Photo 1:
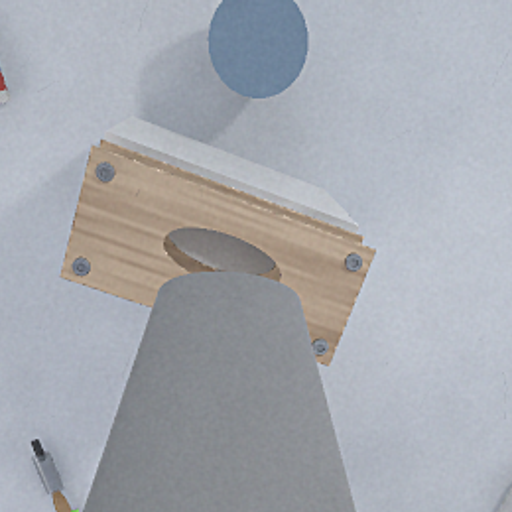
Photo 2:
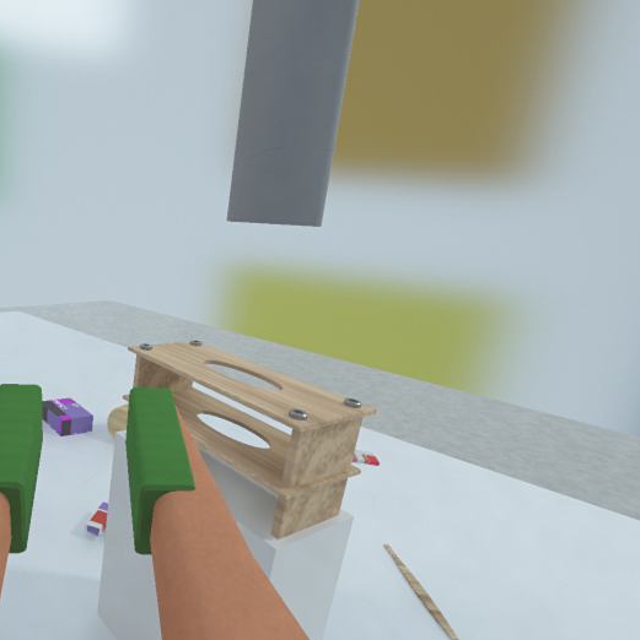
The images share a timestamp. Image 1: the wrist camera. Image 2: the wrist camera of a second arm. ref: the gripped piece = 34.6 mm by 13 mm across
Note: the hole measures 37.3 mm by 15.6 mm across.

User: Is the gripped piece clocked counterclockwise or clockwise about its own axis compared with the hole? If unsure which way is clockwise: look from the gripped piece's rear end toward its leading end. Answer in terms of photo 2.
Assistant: Counterclockwise
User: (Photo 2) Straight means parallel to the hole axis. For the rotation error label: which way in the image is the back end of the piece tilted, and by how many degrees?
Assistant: Left, 1.8°
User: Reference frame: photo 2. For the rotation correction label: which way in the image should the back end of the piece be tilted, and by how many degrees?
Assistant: Right, 1.8°
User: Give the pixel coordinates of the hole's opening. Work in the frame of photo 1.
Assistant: x=223, y=260
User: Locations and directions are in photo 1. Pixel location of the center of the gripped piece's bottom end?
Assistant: x=229, y=298
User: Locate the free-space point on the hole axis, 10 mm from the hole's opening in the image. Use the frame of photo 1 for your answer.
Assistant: x=223, y=267
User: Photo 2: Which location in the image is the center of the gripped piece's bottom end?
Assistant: x=271, y=223
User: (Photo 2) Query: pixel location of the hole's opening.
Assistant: x=240, y=373
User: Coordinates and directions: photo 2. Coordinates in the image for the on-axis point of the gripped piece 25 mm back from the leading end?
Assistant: x=282, y=147
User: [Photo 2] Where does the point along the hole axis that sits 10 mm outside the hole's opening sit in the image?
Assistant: x=245, y=348
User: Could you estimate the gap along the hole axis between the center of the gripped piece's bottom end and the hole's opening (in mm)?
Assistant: 55.2
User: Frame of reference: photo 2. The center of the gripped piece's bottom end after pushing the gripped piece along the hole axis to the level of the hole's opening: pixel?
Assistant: x=245, y=373
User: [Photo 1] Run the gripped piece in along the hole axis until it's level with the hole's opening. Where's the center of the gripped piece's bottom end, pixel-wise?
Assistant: x=225, y=253
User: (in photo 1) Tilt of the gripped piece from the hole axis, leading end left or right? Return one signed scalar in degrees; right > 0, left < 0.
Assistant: 1.6
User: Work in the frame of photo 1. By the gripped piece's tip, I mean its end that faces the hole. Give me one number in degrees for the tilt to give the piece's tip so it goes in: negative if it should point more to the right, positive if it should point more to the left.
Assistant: +1.6°
